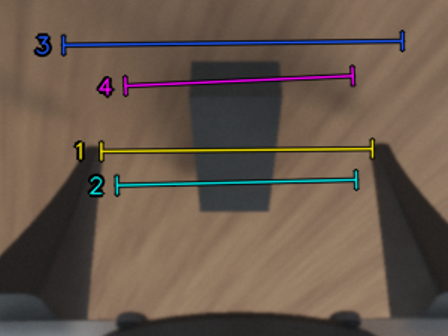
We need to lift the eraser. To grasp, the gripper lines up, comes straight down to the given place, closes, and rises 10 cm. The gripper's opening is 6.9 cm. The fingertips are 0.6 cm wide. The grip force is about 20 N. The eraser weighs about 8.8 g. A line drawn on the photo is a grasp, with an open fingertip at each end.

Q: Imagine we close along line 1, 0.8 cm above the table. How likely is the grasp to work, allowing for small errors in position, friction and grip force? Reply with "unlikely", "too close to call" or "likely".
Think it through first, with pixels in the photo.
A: Open fingertips: (101, 151) and (372, 148)
Way in: clear.
The fingers overlap it by 0.3 cm from their tips.
Width at the pads: 1.9 cm
Once gripped, the pads press on it head-on.
Weight: about 8.8 g
Center of mass: (234, 145), 0.1 cm horizontally from the middle of where it's gripped
The pads can hold that.
Answer: likely
